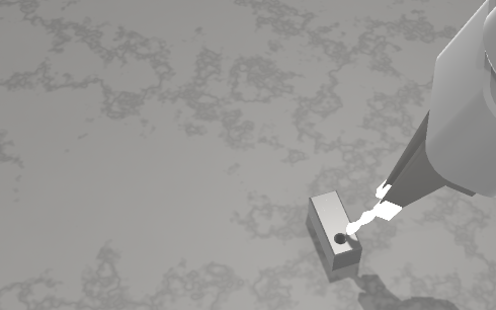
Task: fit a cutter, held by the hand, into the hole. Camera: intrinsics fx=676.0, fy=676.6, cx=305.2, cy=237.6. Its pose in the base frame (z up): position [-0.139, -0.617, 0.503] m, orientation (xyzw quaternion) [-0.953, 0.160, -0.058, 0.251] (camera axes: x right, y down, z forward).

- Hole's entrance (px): [340, 238]
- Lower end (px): [348, 230]
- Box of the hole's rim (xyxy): [334, 233, 346, 243]
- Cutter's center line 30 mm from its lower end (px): [369, 214]
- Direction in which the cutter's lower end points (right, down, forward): [-0.50, 0.40, 0.77]
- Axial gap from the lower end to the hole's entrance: 6 mm
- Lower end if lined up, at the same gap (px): [341, 234]
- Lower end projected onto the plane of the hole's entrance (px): [347, 234]
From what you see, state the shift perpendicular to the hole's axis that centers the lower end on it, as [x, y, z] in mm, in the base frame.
[-7.3, -1.9, 0.0]
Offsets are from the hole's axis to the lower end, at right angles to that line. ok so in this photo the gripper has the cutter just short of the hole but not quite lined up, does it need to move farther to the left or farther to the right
farther to the left
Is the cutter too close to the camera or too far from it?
Too far
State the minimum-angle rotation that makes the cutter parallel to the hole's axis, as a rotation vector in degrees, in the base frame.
[-12, -26, 0]
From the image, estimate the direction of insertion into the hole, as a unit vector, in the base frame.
[0.00, 0.00, -1.00]
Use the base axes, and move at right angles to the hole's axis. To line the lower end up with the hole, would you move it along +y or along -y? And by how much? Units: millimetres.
-y, 2 mm
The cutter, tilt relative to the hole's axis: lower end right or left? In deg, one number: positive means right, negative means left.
-28
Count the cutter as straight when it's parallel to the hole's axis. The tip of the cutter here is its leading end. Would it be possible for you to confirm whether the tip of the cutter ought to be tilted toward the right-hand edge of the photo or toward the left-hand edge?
It ought to be tilted toward the right-hand edge.
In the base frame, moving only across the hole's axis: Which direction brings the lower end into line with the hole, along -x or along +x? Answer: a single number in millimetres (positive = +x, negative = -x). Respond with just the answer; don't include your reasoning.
-7
